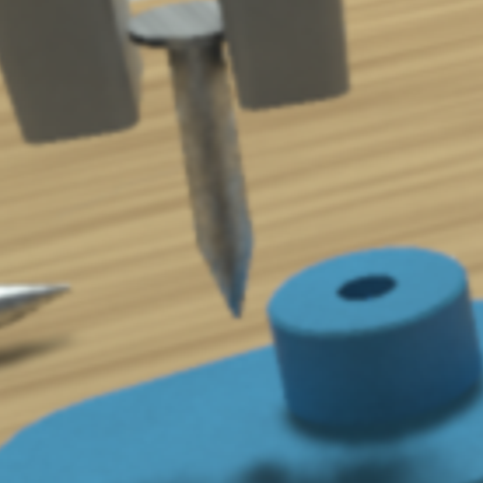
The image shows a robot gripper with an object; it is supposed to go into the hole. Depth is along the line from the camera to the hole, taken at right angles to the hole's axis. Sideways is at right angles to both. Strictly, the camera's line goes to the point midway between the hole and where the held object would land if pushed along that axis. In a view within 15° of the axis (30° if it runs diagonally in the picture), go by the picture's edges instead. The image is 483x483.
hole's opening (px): [366, 287]
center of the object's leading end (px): [237, 317]
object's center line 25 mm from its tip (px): [193, 35]
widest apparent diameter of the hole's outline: 61 px
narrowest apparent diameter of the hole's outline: 24 px
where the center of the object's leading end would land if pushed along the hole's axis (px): [242, 339]
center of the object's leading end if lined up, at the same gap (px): [362, 265]
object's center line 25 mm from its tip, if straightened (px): [178, 43]

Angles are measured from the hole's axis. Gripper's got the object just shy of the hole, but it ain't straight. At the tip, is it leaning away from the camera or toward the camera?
Toward

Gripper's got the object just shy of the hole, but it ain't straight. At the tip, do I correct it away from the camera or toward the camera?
Away

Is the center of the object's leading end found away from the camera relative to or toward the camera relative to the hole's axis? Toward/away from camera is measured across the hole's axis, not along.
toward

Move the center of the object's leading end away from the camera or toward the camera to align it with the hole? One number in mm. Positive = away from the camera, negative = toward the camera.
+5.3
